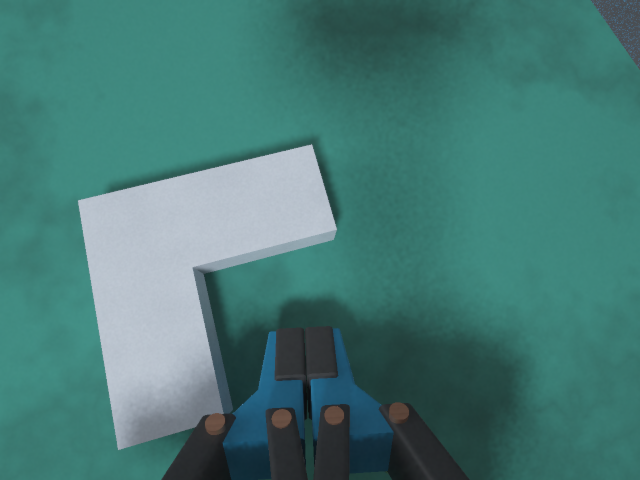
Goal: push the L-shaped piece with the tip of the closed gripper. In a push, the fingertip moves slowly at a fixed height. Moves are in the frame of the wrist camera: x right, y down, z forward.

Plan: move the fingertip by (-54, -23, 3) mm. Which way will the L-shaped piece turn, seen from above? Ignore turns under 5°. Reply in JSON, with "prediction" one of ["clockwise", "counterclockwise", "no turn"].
{"prediction": "clockwise"}

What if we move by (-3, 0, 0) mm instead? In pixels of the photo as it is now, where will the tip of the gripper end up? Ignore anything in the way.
(296, 349)
